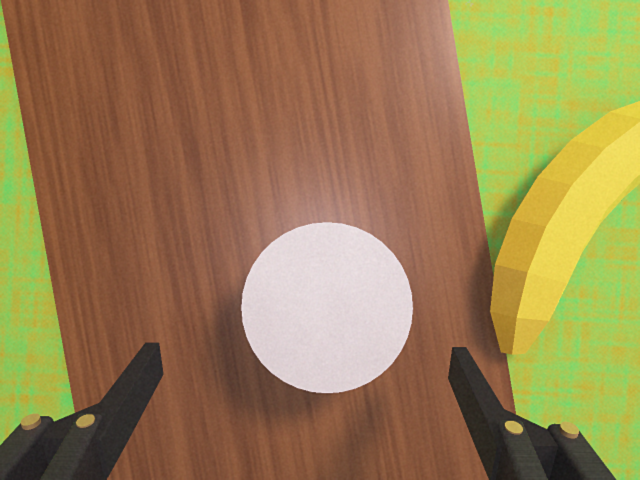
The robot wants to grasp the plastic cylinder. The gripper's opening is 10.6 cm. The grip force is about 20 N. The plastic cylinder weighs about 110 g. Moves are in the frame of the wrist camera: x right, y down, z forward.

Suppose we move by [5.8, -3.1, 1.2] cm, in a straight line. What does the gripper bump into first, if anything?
The plastic cylinder
